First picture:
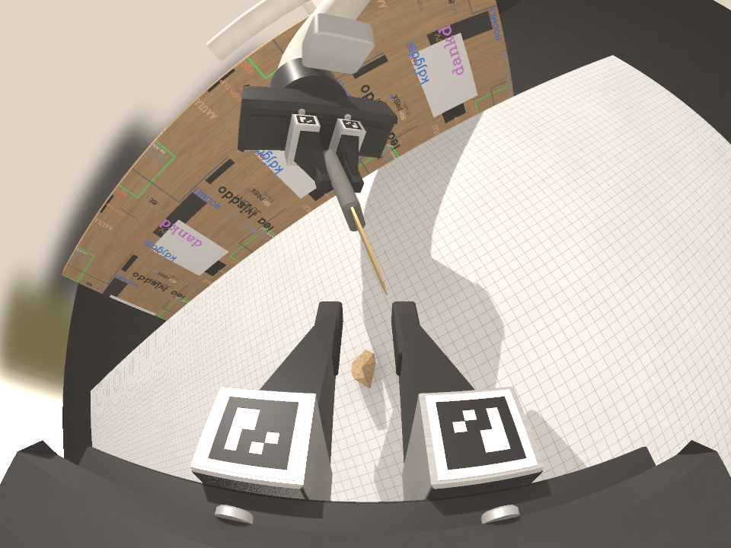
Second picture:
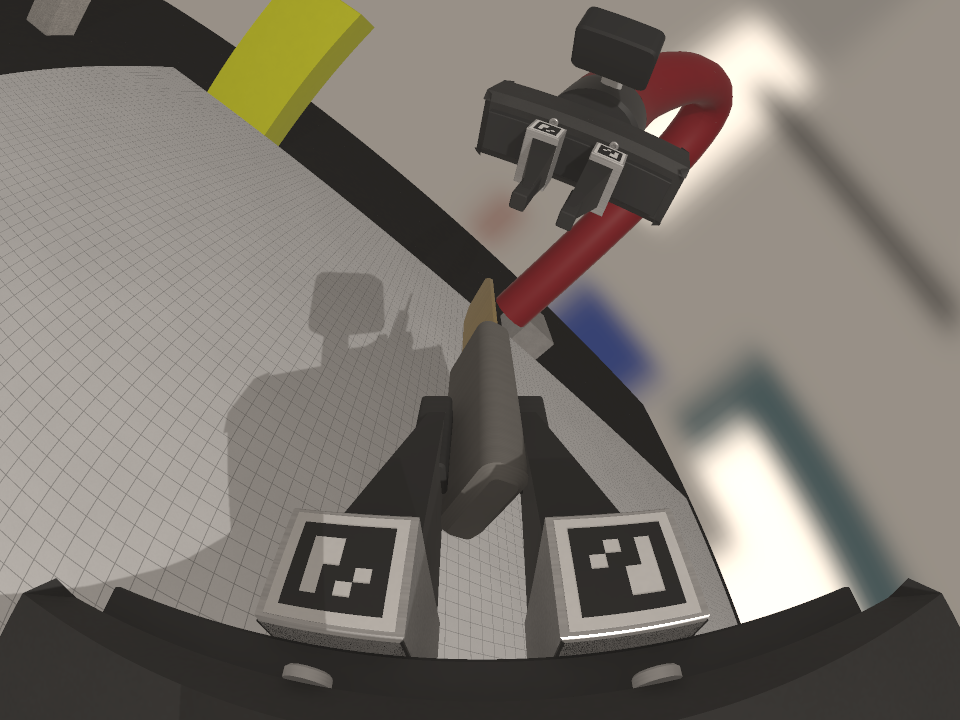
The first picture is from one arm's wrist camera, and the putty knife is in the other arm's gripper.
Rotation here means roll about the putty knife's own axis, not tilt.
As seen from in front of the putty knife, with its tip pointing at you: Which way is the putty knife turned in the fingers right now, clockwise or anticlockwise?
anticlockwise

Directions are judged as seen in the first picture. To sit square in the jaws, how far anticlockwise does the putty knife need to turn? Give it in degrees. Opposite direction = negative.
-29

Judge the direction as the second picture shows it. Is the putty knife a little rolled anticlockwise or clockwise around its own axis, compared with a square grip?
clockwise

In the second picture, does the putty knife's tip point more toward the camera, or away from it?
away
